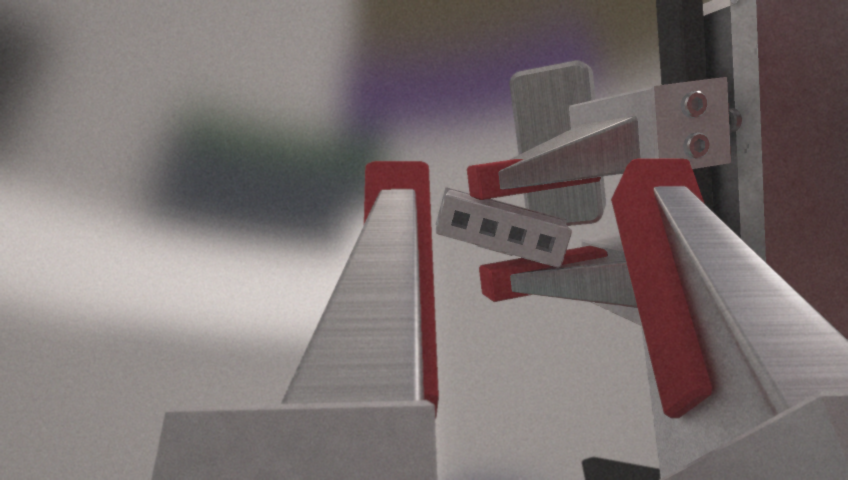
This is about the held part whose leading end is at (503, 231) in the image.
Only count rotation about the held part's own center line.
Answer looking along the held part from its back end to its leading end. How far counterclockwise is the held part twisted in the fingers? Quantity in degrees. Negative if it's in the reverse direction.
22.6
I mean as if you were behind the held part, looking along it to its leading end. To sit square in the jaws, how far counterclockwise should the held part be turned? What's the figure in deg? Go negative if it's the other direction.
-22.6
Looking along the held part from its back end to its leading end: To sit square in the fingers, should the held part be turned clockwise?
Yes
